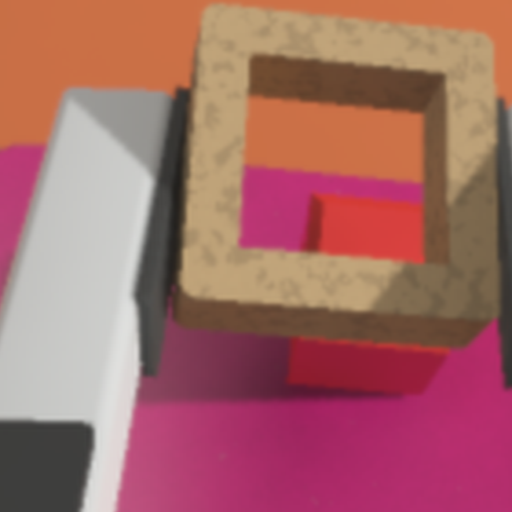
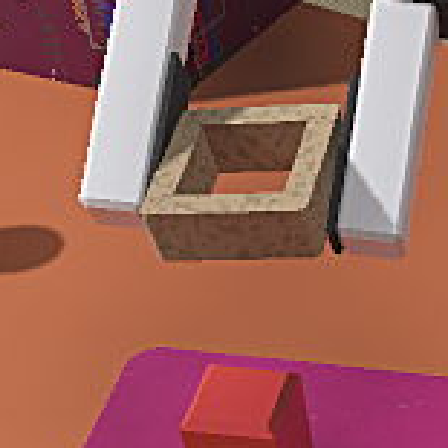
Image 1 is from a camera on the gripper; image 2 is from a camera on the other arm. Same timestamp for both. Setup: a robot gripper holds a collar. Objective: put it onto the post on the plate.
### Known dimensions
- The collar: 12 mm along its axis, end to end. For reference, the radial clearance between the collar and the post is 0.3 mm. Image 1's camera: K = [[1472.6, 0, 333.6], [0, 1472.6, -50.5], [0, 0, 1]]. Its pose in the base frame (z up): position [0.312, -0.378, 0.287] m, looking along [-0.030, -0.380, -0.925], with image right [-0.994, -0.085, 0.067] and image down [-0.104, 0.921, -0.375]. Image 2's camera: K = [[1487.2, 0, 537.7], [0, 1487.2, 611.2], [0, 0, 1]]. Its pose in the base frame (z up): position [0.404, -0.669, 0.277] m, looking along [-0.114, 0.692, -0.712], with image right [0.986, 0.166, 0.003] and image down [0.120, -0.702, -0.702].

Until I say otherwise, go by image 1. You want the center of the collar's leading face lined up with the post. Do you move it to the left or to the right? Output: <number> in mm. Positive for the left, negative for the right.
-9.0
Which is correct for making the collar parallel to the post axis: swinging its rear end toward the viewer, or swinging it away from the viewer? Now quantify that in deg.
toward, 4°
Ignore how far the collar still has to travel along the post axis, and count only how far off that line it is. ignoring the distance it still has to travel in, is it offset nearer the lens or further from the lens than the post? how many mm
nearer the lens, 7.6 mm
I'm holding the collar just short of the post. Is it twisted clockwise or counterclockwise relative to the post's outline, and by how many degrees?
Counterclockwise, 3 degrees.
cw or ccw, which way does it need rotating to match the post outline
cw
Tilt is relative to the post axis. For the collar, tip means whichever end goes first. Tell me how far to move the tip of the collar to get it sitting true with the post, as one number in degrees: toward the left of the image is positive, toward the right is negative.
-5°
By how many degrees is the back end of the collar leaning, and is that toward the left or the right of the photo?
5°, toward the right.
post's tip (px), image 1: (380, 267)
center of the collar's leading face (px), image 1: (327, 194)
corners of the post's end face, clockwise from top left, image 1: (323, 202), (443, 214), (438, 334), (313, 322)
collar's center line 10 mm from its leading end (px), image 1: (344, 161)
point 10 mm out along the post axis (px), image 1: (387, 247)
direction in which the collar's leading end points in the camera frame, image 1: [-0.18, 0.49, 0.85]
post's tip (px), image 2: (239, 394)
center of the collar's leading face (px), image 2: (258, 206)
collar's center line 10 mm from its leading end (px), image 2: (244, 164)
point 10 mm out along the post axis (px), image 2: (231, 360)
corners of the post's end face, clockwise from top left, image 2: (213, 364), (288, 372), (266, 426), (189, 417)
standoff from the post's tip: 47.0 mm
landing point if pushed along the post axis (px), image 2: (291, 382)
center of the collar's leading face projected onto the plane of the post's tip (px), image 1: (304, 298)
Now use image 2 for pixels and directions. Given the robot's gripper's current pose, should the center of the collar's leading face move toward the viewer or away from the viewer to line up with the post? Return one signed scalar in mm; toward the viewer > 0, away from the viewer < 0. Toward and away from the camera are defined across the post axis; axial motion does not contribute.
0.8
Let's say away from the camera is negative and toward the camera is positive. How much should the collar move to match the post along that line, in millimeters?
+0.8 mm
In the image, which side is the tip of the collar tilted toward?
Right
